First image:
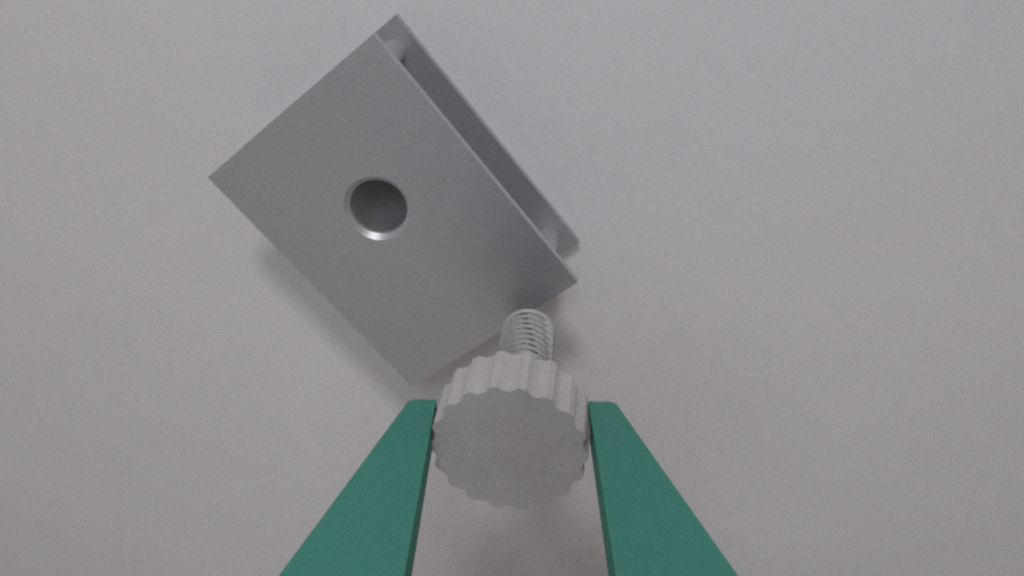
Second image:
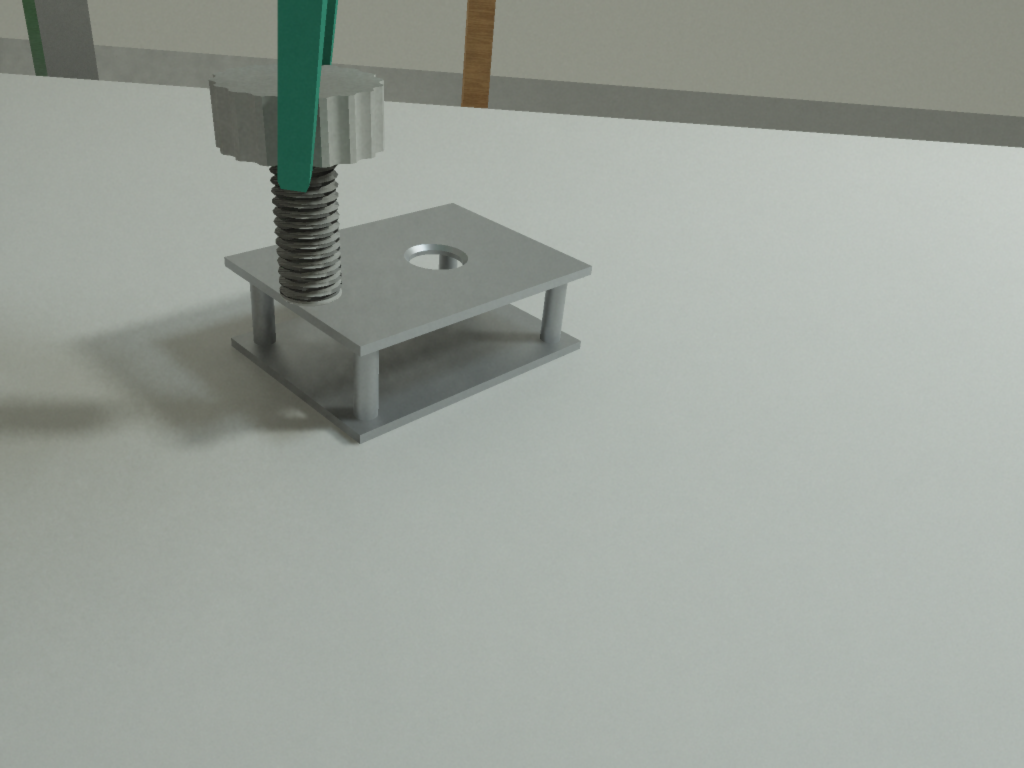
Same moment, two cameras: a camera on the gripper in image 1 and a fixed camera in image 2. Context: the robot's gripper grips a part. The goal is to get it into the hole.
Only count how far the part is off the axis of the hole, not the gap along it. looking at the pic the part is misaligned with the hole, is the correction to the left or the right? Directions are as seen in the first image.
to the left
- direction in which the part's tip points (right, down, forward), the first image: [0.11, -0.50, 0.86]

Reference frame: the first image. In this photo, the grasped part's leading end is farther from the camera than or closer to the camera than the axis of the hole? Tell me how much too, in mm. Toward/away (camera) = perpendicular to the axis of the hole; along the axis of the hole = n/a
14.0 mm farther

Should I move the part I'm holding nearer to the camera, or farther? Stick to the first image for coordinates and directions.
I should move it nearer.
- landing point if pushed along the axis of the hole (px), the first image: (530, 317)
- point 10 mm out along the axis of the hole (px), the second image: (438, 215)
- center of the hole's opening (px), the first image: (377, 208)
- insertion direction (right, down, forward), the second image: [-0.09, 0.85, 0.51]
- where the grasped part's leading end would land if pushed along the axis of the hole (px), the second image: (312, 319)
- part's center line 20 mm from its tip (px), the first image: (519, 385)

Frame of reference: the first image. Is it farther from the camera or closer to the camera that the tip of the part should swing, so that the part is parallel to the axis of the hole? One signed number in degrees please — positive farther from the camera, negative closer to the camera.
2.0

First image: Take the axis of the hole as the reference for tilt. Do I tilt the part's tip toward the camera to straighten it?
No.
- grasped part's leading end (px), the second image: (311, 294)
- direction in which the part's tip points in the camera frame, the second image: [-0.06, 0.87, 0.50]
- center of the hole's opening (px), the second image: (436, 256)
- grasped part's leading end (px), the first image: (529, 330)
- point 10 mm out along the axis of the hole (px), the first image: (366, 228)

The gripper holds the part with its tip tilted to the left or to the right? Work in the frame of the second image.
The tip is tilted to the right.
